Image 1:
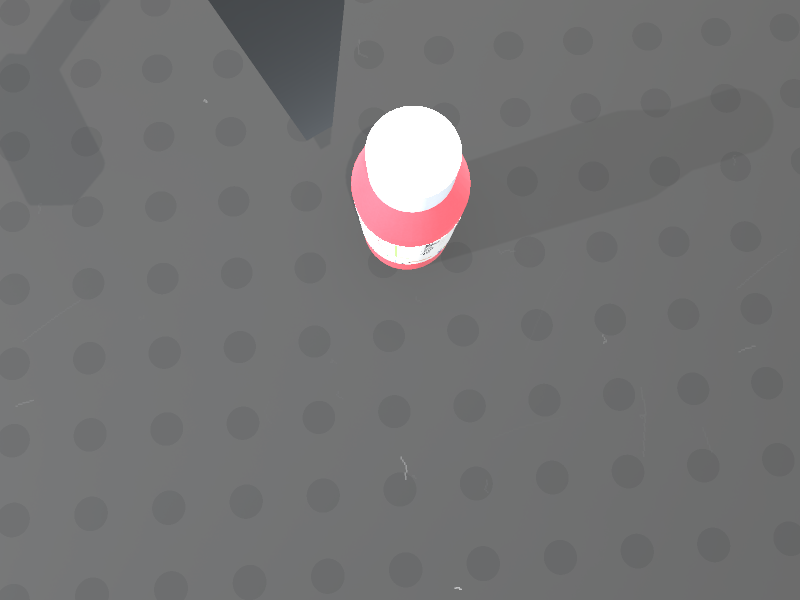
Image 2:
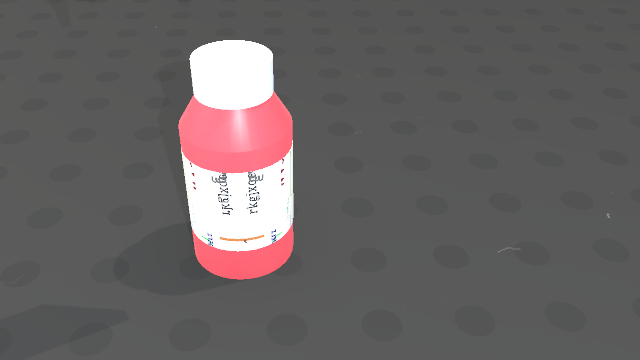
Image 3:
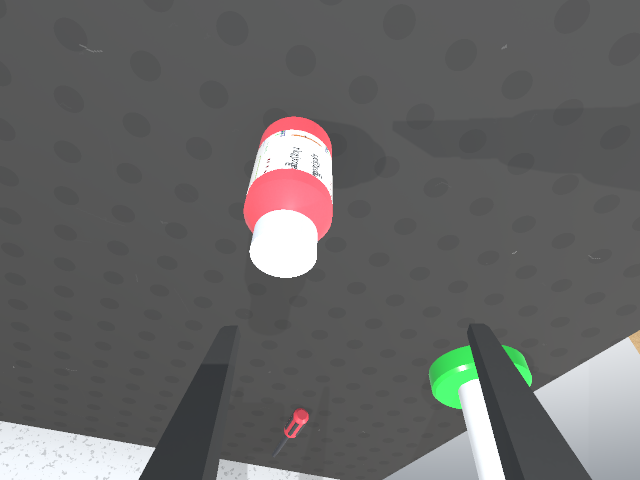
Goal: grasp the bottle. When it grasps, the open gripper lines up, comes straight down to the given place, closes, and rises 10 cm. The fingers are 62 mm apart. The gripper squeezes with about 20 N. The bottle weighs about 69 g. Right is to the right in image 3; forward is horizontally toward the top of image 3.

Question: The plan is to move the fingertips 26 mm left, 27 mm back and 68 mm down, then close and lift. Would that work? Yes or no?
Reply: Yes
